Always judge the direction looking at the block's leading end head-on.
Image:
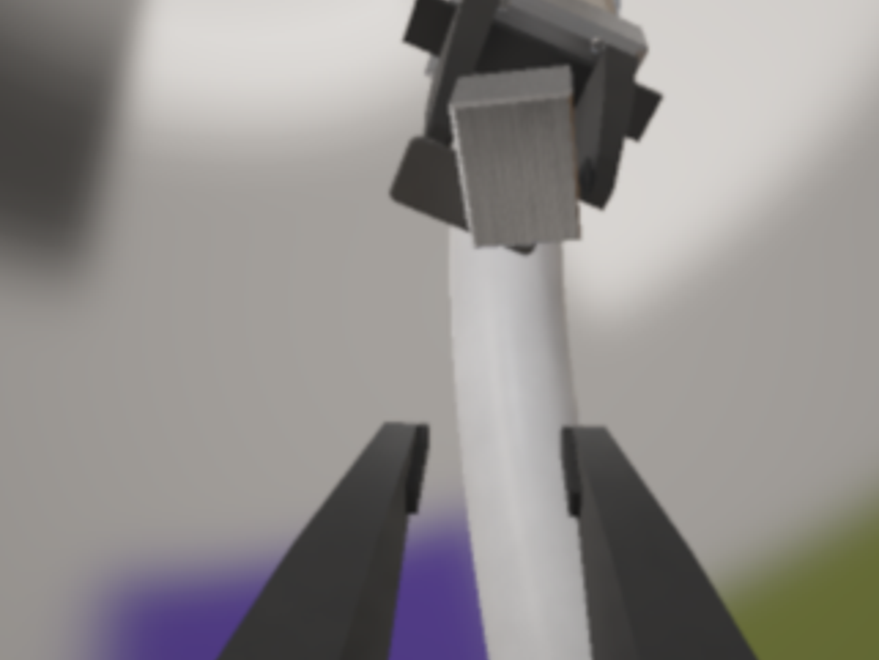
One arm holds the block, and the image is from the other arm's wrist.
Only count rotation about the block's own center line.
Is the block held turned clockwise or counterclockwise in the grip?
Counterclockwise

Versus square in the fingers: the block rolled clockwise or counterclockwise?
Counterclockwise
